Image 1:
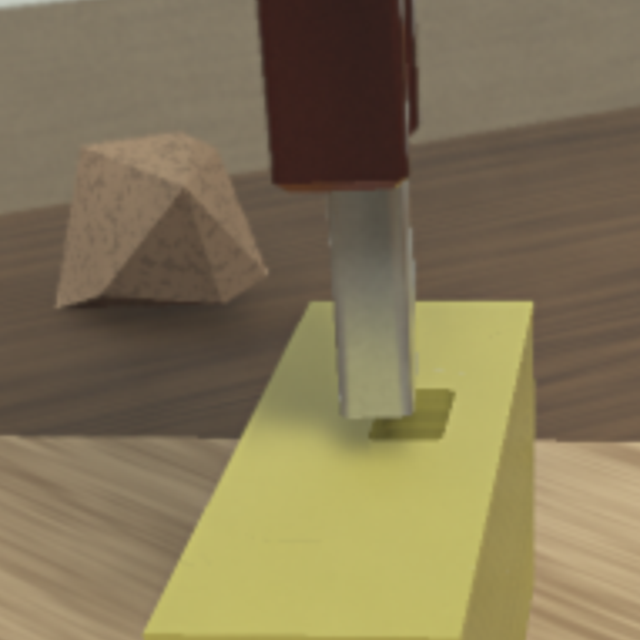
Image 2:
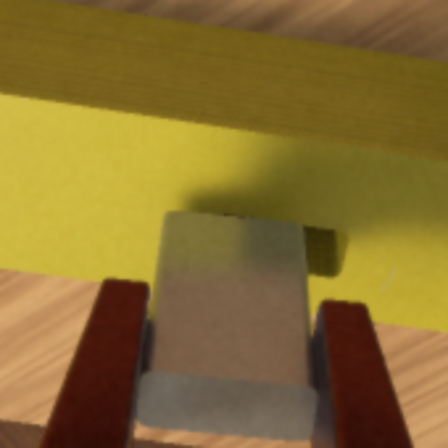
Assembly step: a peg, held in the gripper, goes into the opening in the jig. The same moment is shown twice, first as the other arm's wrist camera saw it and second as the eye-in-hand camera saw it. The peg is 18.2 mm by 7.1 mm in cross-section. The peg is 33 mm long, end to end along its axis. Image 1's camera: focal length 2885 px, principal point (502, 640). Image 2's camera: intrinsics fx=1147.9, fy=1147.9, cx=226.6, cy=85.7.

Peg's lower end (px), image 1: (380, 391)
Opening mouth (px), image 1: (412, 414)
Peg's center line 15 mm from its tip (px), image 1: (371, 242)
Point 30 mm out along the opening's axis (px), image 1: (406, 120)
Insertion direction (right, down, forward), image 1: [0.01, 0.93, 0.36]
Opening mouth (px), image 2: (276, 246)
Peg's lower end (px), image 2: (231, 240)
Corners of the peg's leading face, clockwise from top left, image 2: (163, 209), (305, 223), (298, 270), (158, 257)
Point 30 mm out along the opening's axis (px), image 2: (282, 393)
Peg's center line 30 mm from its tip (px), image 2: (227, 385)
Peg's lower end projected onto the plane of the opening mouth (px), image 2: (232, 223)
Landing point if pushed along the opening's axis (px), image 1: (381, 432)
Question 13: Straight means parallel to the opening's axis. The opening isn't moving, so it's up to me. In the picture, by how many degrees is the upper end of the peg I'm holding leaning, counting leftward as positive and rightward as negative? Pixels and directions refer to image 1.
2°
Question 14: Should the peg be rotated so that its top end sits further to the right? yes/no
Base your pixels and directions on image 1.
yes
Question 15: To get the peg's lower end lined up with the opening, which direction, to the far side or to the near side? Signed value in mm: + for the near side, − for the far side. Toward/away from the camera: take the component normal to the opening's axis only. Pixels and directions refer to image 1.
-6.2
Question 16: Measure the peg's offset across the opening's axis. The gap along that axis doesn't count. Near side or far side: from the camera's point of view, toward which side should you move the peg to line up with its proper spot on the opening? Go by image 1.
Far side
